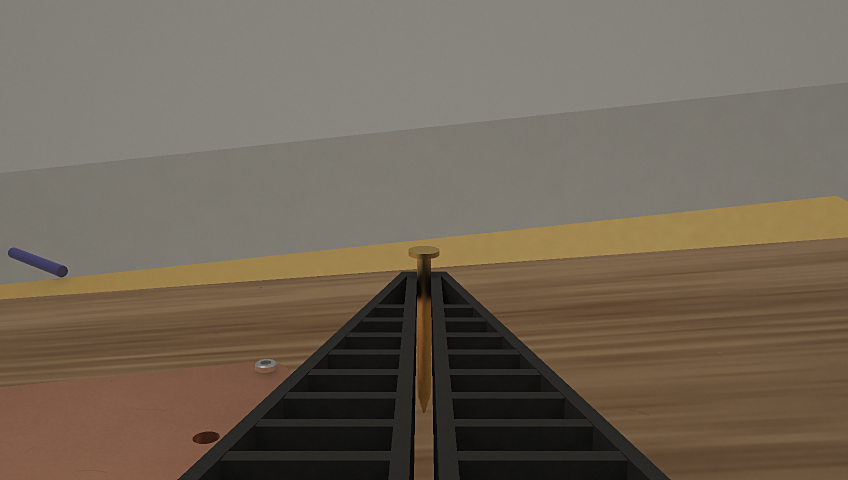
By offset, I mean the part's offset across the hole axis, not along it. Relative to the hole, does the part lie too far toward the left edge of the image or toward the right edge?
It lies too far toward the right edge.
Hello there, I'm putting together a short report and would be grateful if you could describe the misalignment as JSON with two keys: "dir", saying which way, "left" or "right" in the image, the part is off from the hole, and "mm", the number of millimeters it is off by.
{"dir": "right", "mm": 44}
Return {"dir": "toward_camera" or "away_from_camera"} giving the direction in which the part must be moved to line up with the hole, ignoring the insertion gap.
{"dir": "toward_camera"}
